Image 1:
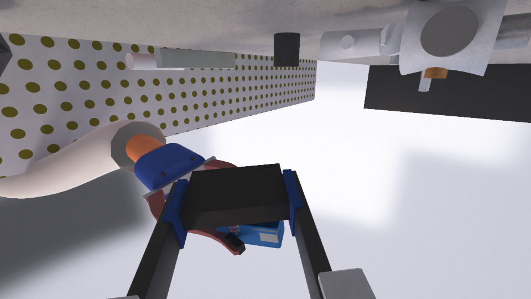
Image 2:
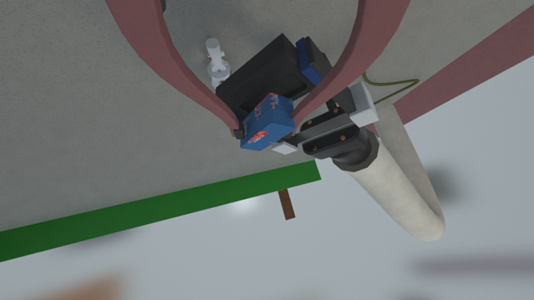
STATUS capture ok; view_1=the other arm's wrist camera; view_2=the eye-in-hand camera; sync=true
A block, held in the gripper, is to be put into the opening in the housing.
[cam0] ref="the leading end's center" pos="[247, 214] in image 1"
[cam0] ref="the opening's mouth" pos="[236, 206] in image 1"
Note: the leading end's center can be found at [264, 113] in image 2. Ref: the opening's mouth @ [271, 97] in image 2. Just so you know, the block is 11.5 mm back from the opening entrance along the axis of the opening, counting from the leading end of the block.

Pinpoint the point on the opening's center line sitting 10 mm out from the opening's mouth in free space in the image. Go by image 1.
[237, 216]

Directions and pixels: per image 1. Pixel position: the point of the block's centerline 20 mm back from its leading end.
[251, 232]

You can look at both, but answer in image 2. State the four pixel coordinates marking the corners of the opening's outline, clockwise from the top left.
[237, 106], [292, 70], [309, 87], [256, 116]

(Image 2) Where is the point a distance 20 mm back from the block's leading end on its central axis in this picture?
[264, 137]

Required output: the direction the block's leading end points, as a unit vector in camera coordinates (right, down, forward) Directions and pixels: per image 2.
[-0.03, -0.95, 0.32]

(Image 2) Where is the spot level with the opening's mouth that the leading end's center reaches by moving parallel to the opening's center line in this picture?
[263, 100]

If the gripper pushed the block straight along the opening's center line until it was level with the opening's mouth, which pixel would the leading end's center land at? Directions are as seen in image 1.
[246, 203]

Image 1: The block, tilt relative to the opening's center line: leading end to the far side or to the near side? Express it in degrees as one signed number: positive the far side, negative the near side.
1.5

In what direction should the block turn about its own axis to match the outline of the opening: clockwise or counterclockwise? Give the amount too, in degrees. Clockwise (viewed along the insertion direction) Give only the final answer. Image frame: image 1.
clockwise, 19.6°

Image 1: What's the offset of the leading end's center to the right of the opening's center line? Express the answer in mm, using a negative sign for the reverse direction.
7.4

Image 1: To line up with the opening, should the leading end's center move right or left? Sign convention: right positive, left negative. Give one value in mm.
-7.4

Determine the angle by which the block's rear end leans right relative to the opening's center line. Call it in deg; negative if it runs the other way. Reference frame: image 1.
4.8

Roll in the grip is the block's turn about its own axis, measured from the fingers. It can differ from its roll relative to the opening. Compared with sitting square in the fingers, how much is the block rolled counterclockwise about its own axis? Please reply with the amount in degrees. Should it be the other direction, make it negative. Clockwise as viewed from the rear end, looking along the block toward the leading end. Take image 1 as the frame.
-29.1

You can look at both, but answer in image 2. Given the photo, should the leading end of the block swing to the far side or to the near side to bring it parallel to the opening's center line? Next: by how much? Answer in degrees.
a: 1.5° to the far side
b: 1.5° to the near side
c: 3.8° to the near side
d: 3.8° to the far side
d

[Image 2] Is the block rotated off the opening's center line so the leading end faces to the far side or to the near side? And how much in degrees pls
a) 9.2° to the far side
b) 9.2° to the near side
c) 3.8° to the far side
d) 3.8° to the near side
d

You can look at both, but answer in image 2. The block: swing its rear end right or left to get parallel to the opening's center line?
right

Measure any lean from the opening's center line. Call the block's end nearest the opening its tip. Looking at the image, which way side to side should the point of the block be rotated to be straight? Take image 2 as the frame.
Left
